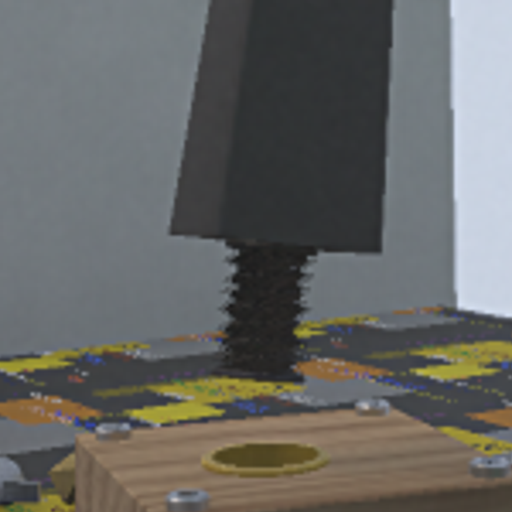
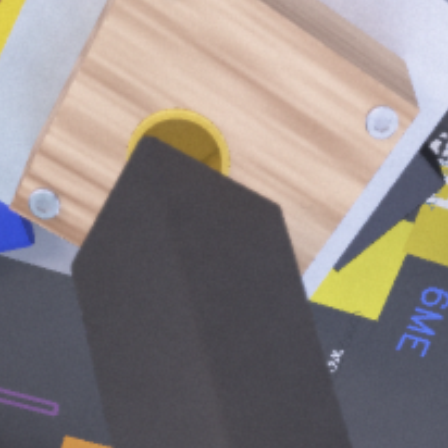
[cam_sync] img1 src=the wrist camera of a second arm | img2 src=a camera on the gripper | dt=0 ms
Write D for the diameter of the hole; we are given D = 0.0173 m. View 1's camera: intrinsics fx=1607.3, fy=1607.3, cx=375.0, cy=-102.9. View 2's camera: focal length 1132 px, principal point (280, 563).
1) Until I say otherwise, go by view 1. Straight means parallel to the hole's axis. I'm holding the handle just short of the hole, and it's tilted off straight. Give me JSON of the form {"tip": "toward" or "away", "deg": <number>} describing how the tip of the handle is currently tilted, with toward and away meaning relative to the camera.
{"tip": "toward", "deg": 7}
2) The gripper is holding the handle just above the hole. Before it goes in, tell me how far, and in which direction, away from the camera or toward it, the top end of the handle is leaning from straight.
7 degrees, away from the camera
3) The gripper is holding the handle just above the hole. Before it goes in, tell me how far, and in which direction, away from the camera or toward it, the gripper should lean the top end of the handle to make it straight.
7 degrees, toward the camera
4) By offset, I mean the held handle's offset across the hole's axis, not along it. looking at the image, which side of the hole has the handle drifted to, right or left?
left
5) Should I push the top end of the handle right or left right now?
Left
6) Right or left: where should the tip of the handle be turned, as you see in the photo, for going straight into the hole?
right
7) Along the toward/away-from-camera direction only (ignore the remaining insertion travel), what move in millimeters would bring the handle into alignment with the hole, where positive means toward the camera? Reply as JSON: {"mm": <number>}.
{"mm": -1.9}
